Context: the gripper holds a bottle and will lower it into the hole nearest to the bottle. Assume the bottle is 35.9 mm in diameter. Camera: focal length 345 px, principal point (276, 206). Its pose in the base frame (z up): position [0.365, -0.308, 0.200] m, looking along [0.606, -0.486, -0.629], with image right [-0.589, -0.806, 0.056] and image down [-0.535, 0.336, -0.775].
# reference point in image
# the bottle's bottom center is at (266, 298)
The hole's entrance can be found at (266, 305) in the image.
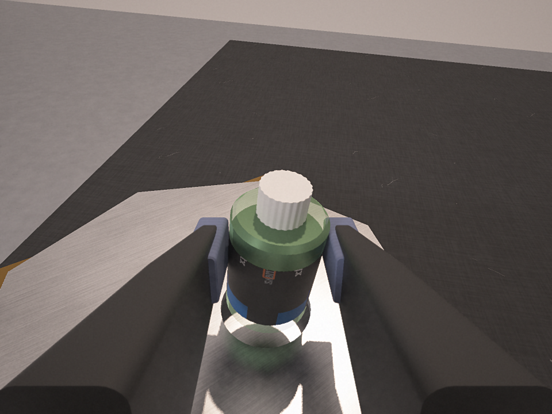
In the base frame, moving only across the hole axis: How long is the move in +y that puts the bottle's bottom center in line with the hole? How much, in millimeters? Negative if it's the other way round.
-1.2
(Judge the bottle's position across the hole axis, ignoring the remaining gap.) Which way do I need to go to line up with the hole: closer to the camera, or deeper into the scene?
Deeper into the scene.
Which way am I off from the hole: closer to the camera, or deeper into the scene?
Closer to the camera.
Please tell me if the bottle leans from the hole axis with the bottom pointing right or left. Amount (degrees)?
Left, 4°
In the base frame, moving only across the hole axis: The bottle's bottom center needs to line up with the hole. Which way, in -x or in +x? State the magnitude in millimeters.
+x, 1.5 mm
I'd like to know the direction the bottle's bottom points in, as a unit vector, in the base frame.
[0.06, 0.04, -1.00]
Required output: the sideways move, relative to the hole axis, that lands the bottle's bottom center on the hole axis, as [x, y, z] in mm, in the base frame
[1.5, -1.2, 0.0]
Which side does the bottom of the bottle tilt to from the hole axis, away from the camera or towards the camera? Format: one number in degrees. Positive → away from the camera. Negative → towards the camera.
1
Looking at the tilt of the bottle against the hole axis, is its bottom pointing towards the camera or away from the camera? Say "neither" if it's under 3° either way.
neither
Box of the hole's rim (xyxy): [221, 270, 310, 347]
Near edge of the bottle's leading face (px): (264, 330)
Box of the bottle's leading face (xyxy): [231, 270, 301, 331]
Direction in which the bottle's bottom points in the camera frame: [-0.12, 0.76, 0.64]
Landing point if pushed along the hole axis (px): (265, 308)
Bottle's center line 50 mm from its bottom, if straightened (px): (271, 213)
